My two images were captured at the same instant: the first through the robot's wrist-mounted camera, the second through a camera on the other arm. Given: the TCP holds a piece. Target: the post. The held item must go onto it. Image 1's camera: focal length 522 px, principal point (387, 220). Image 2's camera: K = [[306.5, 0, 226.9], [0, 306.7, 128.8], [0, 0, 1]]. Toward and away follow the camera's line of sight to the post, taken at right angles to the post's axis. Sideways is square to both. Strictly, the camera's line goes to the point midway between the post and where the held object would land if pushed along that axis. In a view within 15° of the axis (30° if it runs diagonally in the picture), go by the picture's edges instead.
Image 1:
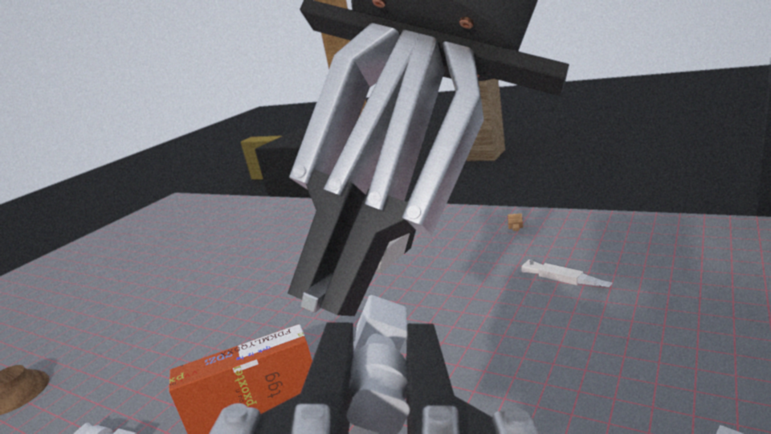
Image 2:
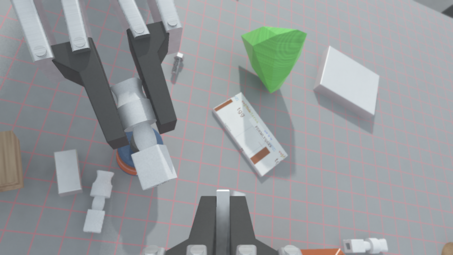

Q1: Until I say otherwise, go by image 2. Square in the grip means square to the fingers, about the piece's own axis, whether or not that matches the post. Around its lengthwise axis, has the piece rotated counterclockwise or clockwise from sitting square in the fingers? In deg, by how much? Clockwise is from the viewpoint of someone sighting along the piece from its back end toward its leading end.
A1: Clockwise, 20°
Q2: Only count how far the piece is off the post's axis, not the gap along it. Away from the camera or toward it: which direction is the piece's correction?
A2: Away from the camera.
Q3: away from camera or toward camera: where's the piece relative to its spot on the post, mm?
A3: toward camera, 4.8 mm
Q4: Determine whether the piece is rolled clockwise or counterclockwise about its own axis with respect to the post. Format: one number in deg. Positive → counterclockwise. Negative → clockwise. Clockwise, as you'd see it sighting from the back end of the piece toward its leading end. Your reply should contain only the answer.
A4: -7
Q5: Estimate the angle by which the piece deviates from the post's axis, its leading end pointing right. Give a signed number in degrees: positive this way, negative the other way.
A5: 21
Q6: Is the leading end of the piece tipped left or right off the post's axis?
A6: Right
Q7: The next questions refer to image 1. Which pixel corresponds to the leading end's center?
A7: (381, 316)
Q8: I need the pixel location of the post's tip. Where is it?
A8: (308, 303)
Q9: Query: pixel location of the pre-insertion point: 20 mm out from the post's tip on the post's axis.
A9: (276, 327)
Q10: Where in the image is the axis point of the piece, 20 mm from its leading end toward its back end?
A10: (380, 350)
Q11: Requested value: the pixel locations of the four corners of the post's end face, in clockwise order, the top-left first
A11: (303, 294), (316, 299), (313, 312), (301, 306)
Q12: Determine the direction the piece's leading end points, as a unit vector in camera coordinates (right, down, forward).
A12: [0.01, -0.30, 0.96]
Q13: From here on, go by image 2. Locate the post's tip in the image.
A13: (223, 189)
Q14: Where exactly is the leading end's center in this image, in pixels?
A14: (160, 184)
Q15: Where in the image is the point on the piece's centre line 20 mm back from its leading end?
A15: (146, 141)
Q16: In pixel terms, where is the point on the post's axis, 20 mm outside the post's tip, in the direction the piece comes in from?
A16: (223, 146)
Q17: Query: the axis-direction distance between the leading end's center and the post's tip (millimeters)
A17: 2.7 mm
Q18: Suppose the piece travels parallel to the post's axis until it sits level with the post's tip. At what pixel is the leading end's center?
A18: (160, 190)
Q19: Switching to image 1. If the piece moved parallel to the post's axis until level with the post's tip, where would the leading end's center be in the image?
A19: (384, 313)
